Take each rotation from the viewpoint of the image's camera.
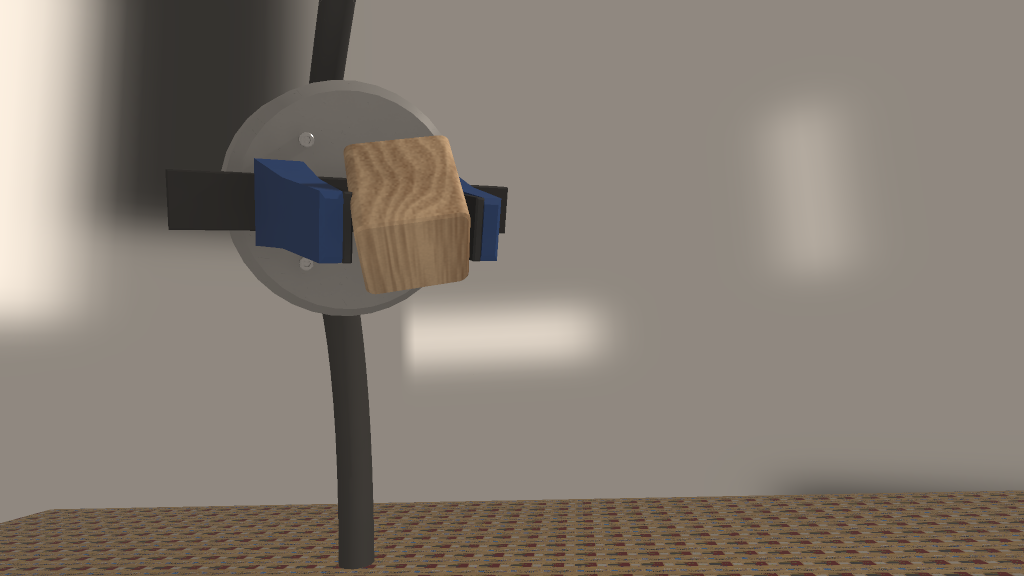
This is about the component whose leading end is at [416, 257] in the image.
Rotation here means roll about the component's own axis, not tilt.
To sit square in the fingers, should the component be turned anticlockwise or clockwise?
Clockwise
